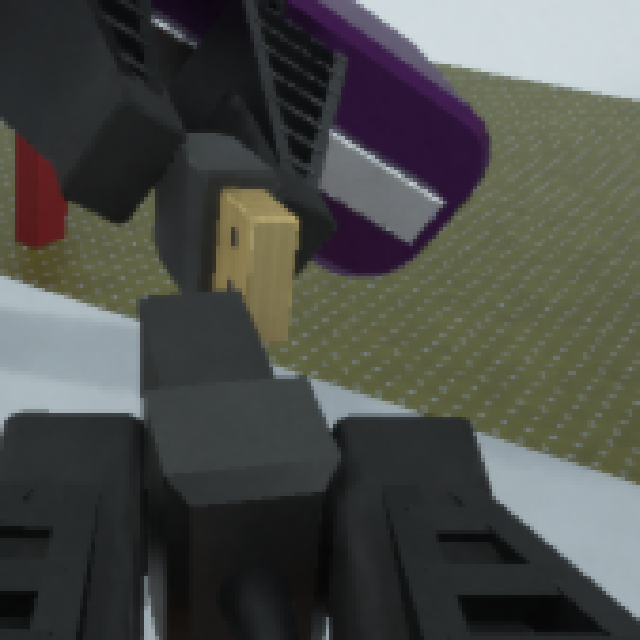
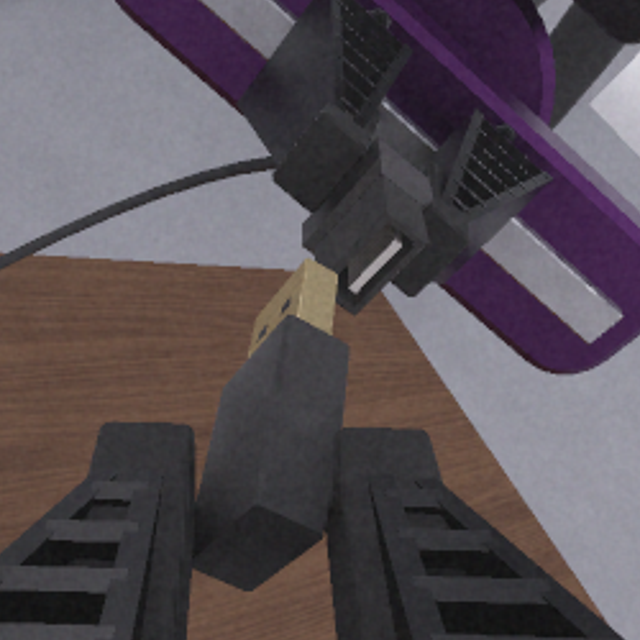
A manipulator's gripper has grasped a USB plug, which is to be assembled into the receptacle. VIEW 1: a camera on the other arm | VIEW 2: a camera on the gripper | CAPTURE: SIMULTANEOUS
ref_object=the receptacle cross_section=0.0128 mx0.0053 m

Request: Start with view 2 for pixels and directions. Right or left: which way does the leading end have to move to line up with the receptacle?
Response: right
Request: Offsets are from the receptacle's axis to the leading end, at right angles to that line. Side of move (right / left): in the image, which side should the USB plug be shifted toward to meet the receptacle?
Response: Right
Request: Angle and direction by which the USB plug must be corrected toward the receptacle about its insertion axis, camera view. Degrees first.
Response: 6° clockwise
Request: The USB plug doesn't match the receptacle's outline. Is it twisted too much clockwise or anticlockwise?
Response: anticlockwise
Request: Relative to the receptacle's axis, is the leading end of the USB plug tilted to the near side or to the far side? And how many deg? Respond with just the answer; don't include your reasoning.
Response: 11° to the near side
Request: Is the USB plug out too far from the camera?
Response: No
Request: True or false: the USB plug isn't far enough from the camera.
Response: True
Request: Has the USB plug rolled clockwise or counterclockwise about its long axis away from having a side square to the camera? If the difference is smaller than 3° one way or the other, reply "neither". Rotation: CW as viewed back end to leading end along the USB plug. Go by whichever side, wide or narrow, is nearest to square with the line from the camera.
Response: clockwise
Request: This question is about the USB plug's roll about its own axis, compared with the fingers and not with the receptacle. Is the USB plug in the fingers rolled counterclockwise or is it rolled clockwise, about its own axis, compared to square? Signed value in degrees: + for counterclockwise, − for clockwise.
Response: -28
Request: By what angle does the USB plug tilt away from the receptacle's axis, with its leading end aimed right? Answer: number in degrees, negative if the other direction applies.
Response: 5
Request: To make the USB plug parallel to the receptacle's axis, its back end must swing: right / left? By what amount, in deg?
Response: 5° right
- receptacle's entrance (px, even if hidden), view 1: (188, 373)
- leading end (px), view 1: (270, 282)
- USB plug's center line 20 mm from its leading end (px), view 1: (218, 225)
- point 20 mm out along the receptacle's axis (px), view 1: (152, 251)
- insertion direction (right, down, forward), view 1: [0.17, 0.56, -0.81]
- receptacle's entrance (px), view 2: (370, 266)
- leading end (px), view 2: (295, 296)
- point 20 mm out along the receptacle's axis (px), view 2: (377, 341)
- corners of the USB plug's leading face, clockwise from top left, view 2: (307, 255), (339, 273), (285, 334), (255, 318)
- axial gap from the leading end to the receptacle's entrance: 17 mm
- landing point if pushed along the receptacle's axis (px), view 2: (299, 236)
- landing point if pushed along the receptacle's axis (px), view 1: (317, 388)
